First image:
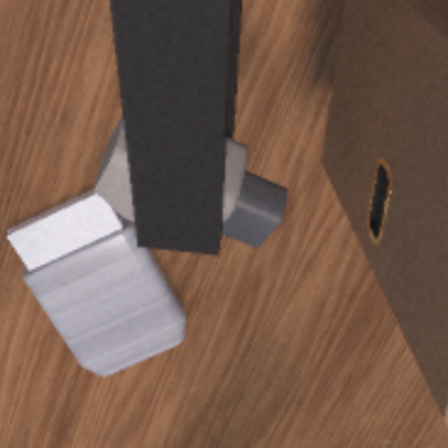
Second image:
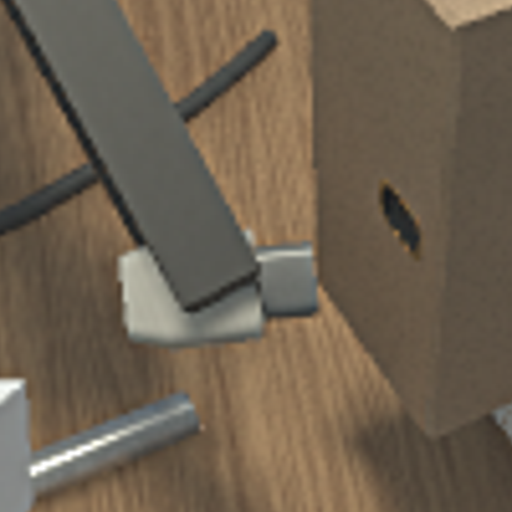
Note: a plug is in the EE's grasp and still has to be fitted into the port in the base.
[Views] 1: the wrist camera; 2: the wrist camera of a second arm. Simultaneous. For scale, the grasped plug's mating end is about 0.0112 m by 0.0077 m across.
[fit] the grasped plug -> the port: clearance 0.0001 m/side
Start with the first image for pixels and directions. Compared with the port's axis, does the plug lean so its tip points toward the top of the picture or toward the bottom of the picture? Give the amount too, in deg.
Down, 19.2°
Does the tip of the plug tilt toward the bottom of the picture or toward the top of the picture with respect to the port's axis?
Down
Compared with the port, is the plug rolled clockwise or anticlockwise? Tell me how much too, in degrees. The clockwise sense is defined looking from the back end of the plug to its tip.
Clockwise, 35.2°
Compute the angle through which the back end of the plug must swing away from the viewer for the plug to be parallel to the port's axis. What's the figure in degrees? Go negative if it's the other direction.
7.6
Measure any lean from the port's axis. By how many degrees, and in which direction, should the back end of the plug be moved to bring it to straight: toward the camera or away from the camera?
7.6°, away from the camera
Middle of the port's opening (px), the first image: [378, 201]
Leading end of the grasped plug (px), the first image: [271, 219]
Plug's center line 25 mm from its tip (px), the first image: [130, 159]
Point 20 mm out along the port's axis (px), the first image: [259, 195]
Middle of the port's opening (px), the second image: [400, 219]
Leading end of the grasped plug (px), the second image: [314, 278]
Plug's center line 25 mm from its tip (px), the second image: [150, 297]
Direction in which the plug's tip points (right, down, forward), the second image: [0.99, -0.12, 0.11]
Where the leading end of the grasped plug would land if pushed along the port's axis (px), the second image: [413, 238]
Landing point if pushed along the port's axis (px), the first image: [373, 223]
